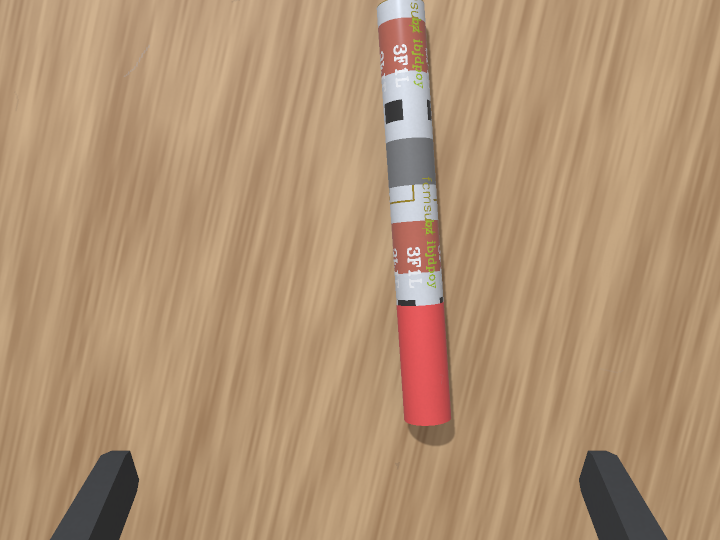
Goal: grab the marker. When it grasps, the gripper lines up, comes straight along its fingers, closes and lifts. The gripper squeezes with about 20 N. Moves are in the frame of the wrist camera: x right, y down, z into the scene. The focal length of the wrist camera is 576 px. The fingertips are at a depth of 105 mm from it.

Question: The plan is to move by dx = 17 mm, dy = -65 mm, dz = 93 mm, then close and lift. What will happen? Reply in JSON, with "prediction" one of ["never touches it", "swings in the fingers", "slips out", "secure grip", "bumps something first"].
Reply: {"prediction": "secure grip"}

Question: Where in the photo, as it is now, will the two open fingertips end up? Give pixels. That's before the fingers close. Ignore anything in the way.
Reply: (289, 186) and (527, 186)

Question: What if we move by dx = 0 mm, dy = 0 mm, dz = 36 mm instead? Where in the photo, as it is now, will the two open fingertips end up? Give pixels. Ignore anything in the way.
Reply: (192, 415) and (526, 415)
